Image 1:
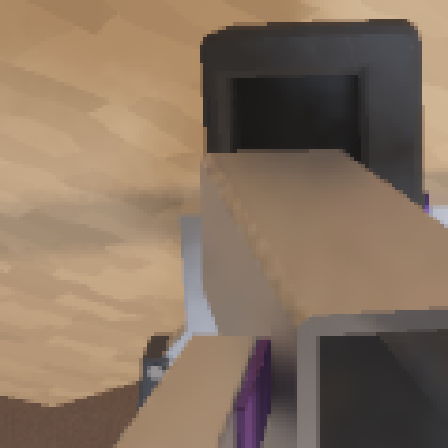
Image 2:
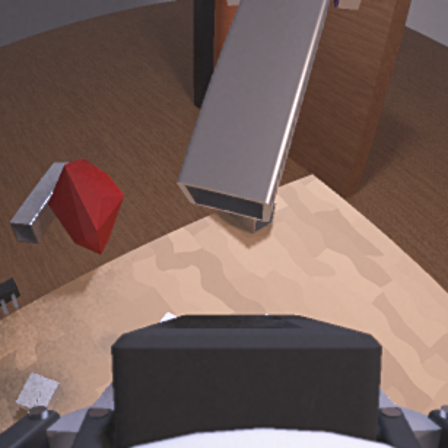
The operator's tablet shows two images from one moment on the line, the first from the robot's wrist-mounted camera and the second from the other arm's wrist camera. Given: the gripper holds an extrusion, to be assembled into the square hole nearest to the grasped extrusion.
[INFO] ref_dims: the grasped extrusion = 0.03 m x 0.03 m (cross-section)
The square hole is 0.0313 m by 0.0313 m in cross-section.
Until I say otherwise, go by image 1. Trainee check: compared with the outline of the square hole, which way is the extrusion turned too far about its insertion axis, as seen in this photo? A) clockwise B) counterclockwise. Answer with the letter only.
A
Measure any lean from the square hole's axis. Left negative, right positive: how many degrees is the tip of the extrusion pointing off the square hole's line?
-15°
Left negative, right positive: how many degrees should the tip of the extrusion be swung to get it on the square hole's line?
15°
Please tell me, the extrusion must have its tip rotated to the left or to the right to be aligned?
To the right.
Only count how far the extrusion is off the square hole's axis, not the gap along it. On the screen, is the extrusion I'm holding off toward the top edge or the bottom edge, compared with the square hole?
bottom
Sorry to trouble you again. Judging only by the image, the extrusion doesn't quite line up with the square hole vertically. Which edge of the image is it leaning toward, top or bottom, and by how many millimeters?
Bottom, 10.5 mm
